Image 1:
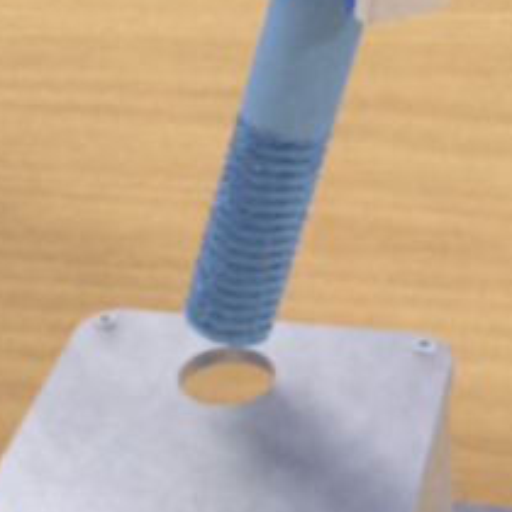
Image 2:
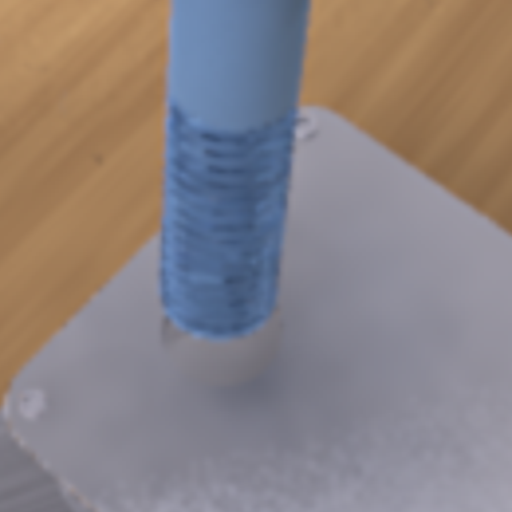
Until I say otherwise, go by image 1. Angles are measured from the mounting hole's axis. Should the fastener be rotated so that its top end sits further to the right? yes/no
no
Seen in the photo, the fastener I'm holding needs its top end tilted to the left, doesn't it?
Yes
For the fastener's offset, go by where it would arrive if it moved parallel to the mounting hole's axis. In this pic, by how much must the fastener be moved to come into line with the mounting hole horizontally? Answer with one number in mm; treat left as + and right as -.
+1 mm
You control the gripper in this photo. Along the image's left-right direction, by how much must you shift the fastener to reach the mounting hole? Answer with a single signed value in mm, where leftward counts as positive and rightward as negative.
+1 mm
